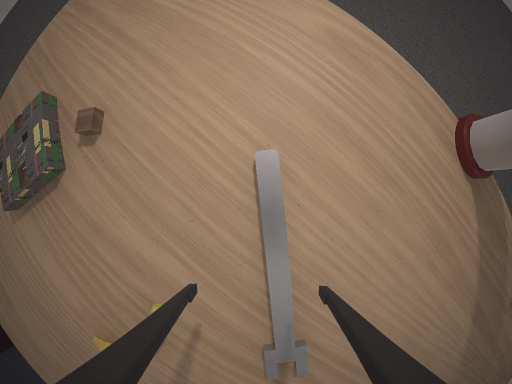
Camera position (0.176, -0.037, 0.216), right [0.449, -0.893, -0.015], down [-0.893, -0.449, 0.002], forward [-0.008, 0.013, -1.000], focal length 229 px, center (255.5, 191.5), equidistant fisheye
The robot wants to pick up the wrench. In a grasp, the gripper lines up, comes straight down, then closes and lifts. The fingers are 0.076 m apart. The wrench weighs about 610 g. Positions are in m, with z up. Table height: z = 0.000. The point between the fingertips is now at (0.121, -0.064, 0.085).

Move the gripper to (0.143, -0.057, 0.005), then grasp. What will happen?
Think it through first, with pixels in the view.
Open fingertips: (221, 231) and (302, 232)
Their height above the table: 0.005 m
Way in: clear.
The fingers overlap it by 0.007 m from their tips.
Width at the pads: 0.022 m
Once gripped, the pads press on it about 10° from head-on.
Weight: about 610 g
Center of mass: (280, 294), 0.063 m horizontally from the middle of where it's gripped
That's more twist than the pads can resist.
Answer: It swings in the fingers, since they grip too far from its center of mass.

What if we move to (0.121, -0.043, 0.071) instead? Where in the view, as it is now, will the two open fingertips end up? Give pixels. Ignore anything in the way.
(175, 265) and (286, 270)

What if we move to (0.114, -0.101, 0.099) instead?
(244, 333) and (365, 325)

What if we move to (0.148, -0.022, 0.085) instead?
(155, 219) and (279, 223)

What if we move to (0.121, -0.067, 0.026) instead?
(218, 262) and (305, 263)
